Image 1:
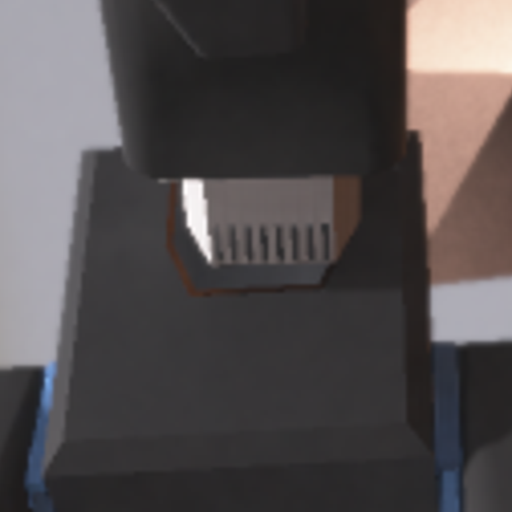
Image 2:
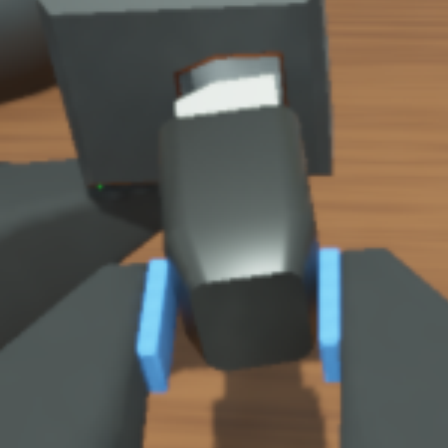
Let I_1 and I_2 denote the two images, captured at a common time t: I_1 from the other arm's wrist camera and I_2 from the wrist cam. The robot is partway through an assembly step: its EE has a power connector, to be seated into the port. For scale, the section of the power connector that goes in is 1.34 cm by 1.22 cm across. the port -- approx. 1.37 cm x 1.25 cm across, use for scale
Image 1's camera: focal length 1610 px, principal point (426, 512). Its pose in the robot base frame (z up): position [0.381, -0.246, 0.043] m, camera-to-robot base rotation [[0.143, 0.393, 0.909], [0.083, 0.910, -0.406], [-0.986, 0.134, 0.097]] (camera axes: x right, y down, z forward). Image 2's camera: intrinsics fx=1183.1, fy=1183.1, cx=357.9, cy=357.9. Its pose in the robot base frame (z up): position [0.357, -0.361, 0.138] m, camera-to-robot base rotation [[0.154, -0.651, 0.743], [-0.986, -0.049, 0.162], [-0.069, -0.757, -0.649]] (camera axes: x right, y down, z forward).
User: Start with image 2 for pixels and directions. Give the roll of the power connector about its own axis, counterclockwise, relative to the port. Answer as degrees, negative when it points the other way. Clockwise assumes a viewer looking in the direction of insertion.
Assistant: 2

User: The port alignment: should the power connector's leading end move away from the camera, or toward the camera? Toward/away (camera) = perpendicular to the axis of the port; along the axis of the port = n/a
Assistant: Toward

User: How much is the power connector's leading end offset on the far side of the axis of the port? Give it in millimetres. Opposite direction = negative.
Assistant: 1.5

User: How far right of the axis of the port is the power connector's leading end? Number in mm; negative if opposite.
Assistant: -0.1

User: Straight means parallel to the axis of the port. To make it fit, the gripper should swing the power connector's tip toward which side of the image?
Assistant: Right

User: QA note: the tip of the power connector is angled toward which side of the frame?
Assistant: Left

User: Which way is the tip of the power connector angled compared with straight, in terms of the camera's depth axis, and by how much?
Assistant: Toward the camera, 2°
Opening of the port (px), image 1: (259, 227)
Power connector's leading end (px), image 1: (274, 214)
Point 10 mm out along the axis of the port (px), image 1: (241, 134)
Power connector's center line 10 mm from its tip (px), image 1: (266, 107)
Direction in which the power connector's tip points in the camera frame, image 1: [-0.01, 0.65, 0.76]
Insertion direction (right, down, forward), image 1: [0.05, 0.55, 0.83]
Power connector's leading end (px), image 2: (231, 123)
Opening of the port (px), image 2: (233, 105)
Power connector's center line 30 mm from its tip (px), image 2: (250, 297)
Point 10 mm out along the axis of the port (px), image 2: (229, 154)
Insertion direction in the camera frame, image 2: [-0.02, -0.73, 0.69]
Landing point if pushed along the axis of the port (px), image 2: (231, 115)
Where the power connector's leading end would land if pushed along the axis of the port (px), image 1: (277, 230)

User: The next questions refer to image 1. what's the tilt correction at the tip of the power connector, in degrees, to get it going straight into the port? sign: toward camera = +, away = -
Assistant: -6°

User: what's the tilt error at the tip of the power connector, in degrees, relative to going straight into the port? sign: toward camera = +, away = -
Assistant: +6°

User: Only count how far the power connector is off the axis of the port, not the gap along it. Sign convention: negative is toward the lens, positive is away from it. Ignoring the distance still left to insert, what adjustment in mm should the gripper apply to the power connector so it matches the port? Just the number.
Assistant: 0.6

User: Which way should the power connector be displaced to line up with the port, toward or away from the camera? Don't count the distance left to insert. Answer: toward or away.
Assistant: away
